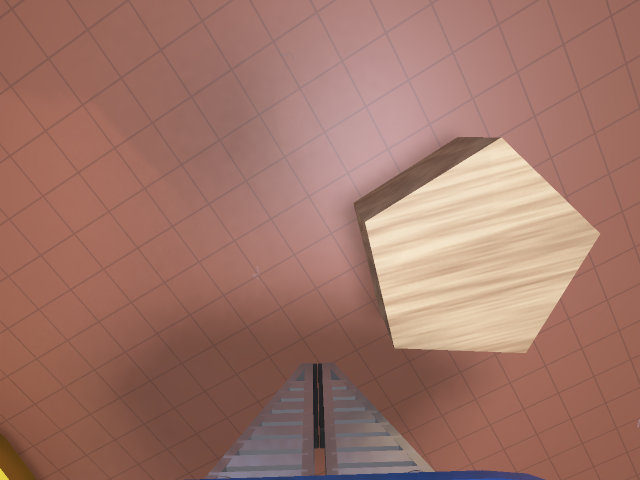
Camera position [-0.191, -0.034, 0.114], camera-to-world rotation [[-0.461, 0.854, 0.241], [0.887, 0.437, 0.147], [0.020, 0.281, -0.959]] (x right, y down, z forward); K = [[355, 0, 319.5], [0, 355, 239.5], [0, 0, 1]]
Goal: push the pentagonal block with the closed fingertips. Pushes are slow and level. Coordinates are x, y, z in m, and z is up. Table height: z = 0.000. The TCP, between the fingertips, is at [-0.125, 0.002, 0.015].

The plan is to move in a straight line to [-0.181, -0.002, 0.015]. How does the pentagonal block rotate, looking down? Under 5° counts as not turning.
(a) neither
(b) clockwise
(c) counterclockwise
b

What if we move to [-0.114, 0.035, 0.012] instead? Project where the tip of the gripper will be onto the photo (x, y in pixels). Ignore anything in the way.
[387, 428]

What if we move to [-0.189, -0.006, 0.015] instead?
[396, 189]

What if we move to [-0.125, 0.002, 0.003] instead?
[316, 353]
